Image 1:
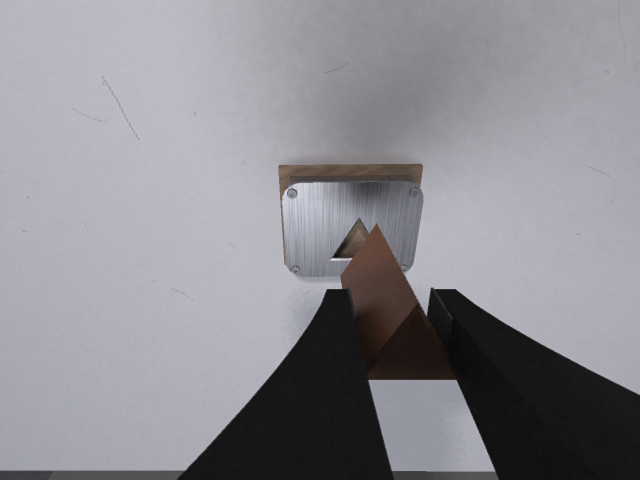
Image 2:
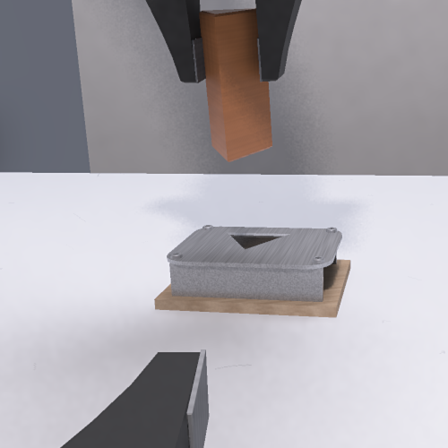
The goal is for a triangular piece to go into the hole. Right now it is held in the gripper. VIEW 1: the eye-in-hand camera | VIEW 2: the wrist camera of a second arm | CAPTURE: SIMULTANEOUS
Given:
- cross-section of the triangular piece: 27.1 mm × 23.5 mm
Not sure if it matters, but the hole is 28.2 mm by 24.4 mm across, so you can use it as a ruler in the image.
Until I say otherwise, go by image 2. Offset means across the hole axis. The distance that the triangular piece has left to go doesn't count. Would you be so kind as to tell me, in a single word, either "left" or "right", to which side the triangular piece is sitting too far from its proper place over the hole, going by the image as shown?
left

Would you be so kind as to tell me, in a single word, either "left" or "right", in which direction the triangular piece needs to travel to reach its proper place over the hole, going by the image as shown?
right

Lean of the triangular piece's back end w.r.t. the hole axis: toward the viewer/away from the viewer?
Toward

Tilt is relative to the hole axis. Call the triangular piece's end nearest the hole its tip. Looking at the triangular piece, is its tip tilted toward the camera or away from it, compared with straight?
away

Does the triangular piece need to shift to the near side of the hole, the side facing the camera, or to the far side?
far

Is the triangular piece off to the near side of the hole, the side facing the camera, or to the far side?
near

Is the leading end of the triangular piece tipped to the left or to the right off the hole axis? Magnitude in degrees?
2° right

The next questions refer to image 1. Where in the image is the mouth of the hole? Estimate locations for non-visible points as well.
(357,246)

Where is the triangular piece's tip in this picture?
(373,258)

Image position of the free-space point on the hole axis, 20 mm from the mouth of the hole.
(362,267)

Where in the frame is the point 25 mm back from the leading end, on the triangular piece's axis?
(386,290)

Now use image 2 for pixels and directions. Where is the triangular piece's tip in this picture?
(237,152)

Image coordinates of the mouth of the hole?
(254,238)

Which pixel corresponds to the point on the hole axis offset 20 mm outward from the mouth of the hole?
(252,196)

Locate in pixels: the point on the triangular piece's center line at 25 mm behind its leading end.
(232,93)

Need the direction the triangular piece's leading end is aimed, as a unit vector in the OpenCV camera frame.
[0.05, 0.92, 0.39]

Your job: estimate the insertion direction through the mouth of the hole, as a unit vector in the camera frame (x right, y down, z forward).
[0.03, 0.96, 0.27]

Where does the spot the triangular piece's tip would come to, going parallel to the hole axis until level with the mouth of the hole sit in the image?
(242,251)

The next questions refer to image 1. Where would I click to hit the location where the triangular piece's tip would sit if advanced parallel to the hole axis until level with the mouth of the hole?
(360,212)
